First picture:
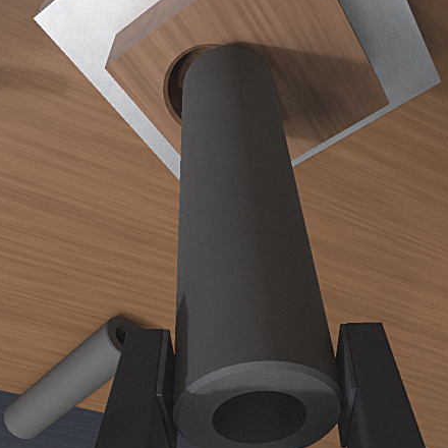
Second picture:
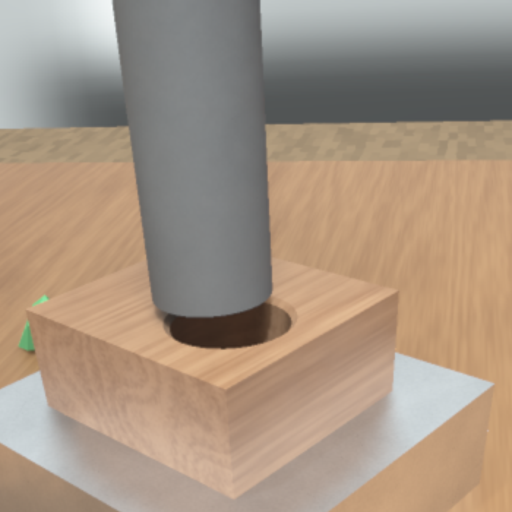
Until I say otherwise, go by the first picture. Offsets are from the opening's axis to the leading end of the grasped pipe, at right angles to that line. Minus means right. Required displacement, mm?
5.5 mm

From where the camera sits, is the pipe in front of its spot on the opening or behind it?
in front

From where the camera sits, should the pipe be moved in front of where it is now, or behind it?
behind

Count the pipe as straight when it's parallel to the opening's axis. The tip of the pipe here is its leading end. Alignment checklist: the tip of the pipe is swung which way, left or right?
left
